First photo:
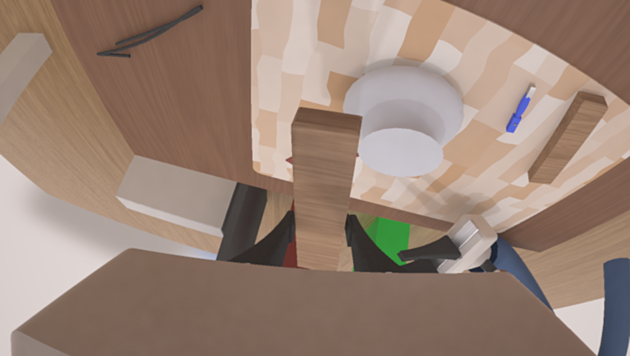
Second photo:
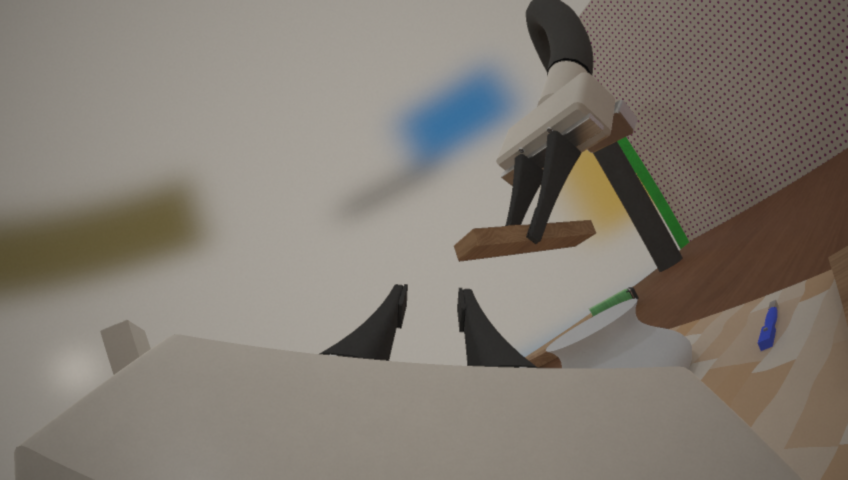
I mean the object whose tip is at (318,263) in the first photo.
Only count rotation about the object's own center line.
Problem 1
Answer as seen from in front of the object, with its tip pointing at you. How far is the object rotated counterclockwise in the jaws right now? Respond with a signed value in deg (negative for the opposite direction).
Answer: +8
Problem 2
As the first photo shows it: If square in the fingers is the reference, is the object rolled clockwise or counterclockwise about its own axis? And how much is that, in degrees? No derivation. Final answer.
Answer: 8 degrees clockwise
